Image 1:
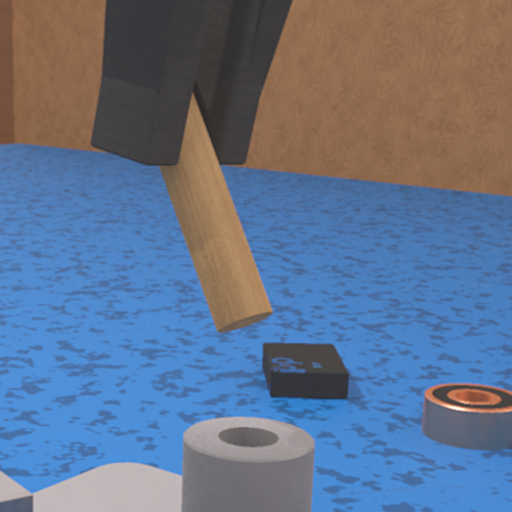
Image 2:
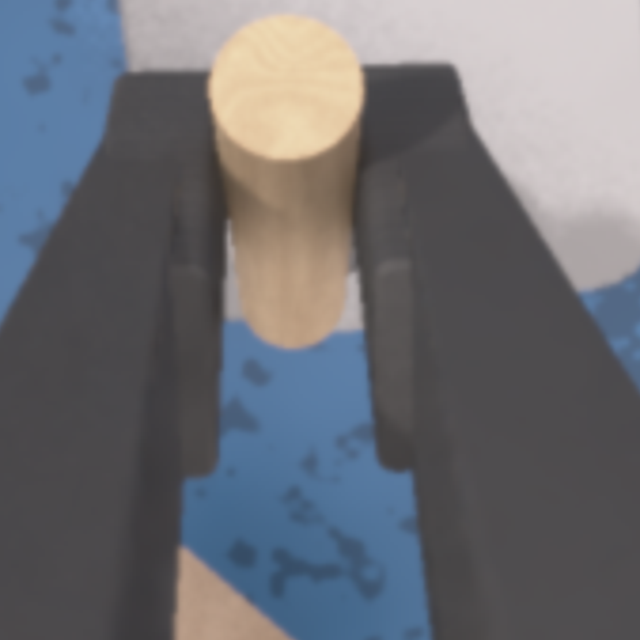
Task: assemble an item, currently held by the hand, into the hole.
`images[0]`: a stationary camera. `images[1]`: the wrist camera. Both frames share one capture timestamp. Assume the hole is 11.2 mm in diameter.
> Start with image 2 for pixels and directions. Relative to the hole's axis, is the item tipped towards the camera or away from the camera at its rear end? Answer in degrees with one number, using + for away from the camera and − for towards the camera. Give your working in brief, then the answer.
Tip at [292, 296]
50 mm back along its center line: [287, 139]
If it were straight, that would be at [254, 497]
The difference has a component of 329.1 px towards the camera
At about 12.98 px/mm, that's 329.1 / 12.98 = 25.4 mm
Its rear end leans asin(25.4 / 50) = 31° that way, so its tip points away from the camera
Answer: -31
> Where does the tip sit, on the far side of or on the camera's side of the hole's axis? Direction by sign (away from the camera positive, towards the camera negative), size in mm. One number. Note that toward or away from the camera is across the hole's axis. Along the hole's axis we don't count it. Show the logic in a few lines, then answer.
Image 2: tip at [292, 296], hole at [332, 228]
Image 1: tip at [245, 322], hole at [248, 436]
Let g be the gap along the axis, d the offset away from image 2's camera, and s the offset to the right in image 2
s ≈ -3.0 mm
In image 2 it looks 7.1 mm out along the axis: 0.26 g + 0.96 d + 0.03 s = 7.1
In image 1 it looks 20.3 mm out along the axis: 0.94 g - 0.25 d + 0.22 s = 20.3
Solving: g = 22.7 mm, d = 1.4 mm
Answer: 1.4
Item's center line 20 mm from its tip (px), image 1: [208, 220]
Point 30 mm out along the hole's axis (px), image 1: [254, 278]
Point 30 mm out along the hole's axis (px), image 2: [321, 311]
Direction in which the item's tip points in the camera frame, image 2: [0.01, 0.32, 0.95]
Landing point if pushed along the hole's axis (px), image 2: [303, 235]
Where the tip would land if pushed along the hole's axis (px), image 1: [240, 441]
